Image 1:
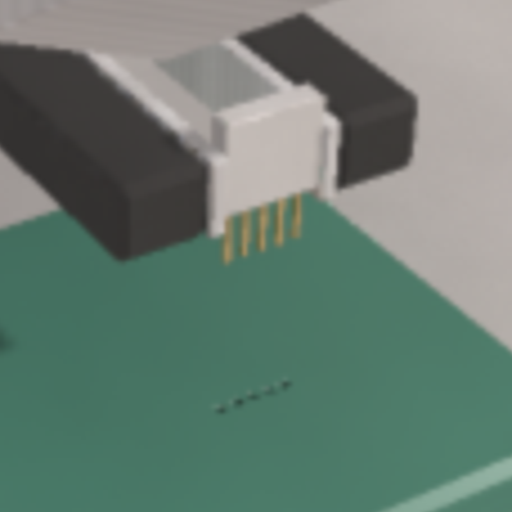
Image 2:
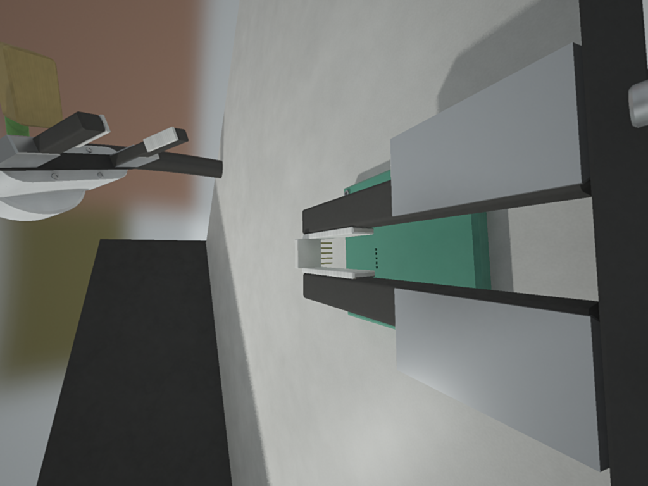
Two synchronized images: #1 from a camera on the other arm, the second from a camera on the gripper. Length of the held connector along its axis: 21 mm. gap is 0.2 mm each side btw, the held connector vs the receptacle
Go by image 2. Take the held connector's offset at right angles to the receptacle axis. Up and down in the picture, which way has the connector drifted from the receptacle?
Up

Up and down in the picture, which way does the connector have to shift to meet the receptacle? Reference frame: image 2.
Down

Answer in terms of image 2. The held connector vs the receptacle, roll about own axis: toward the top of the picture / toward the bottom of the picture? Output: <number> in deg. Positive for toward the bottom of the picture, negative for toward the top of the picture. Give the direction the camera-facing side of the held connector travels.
1

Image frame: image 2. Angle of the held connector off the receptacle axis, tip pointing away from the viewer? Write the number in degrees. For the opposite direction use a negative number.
0

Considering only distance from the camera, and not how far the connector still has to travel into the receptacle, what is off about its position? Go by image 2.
It is too far from the camera

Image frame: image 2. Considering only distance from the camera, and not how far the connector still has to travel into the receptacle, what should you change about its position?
Move it closer to the camera
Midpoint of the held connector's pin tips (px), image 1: (260, 248)
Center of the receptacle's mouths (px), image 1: (252, 396)
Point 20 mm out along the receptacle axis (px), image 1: (259, 271)
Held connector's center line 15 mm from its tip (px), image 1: (266, 143)
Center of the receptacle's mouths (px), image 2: (376, 258)
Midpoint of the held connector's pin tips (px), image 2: (332, 253)
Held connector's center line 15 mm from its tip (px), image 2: (306, 253)
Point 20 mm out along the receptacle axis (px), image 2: (348, 259)
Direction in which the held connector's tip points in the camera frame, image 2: [0.84, 0.01, 0.54]
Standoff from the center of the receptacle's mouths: 27.2 mm
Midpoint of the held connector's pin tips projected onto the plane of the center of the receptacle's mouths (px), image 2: (370, 252)
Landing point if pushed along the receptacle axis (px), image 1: (250, 422)
